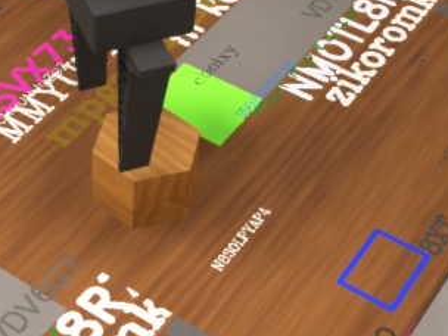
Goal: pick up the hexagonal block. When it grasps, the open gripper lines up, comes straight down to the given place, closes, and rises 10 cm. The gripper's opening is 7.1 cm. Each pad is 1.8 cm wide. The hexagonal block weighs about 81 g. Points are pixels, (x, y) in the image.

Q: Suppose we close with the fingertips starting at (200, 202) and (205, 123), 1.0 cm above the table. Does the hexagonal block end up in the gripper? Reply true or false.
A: false
